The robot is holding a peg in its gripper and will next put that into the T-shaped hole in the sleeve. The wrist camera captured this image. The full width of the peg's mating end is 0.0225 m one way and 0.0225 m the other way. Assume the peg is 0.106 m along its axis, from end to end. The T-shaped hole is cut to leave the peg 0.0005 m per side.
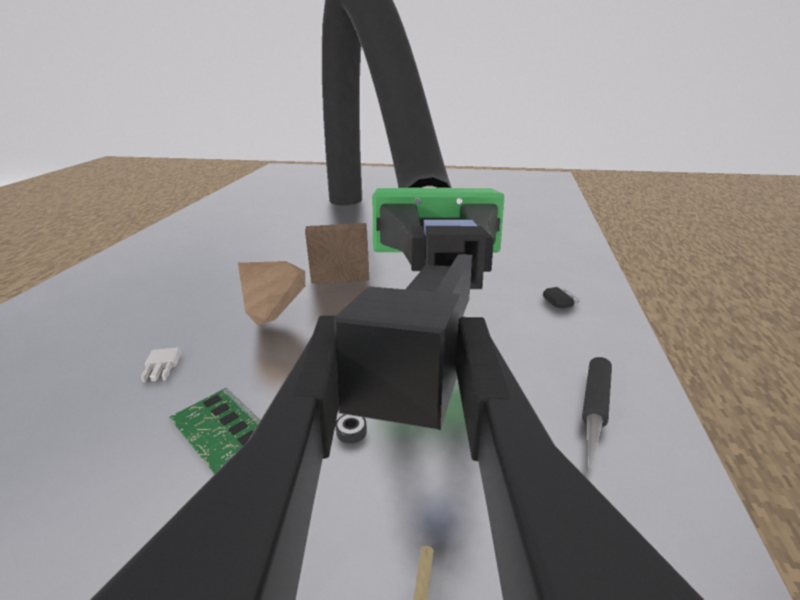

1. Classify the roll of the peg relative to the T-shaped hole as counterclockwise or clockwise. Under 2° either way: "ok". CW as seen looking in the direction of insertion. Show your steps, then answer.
Across its tip, its midline runs from (425, 274) to (470, 277)
Matched to the T-shaped hole, that would run from (425, 274) to (470, 277)
So it's rolled about 0°
=> ok
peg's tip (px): (447, 275)
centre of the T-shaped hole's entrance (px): (455, 262)
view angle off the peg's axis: 18°
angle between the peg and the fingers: 16°
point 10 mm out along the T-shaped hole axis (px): (458, 267)
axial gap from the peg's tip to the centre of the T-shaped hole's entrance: 26.5 mm
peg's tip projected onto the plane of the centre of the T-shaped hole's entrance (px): (443, 263)
